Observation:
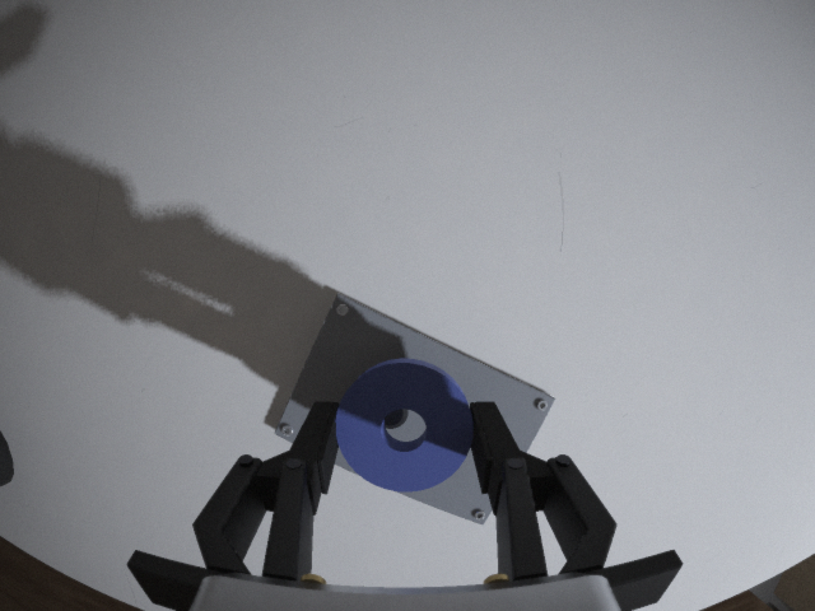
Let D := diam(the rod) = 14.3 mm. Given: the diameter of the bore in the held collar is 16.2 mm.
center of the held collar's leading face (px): [405, 421]
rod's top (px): [390, 413]
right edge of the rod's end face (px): [403, 413]
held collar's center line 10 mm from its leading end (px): [403, 429]
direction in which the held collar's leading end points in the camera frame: [0.06, -0.01, 1.00]
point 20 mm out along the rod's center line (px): [387, 429]
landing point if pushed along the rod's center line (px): [405, 419]
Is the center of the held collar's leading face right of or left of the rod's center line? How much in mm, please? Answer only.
right, 6.1 mm
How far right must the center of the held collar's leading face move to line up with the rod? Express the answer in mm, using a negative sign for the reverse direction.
-6.1
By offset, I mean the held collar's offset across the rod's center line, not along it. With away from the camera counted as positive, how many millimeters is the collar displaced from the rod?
2.1 mm
